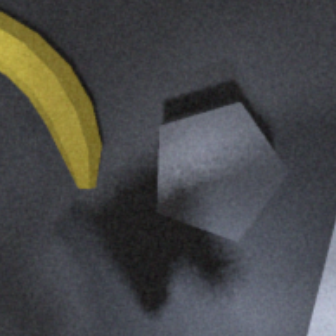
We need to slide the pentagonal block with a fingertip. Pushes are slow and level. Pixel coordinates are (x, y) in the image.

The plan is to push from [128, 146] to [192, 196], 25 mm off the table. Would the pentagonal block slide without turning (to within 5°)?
No.

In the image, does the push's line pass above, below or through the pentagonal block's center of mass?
Below it

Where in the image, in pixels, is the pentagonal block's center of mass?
[215, 163]
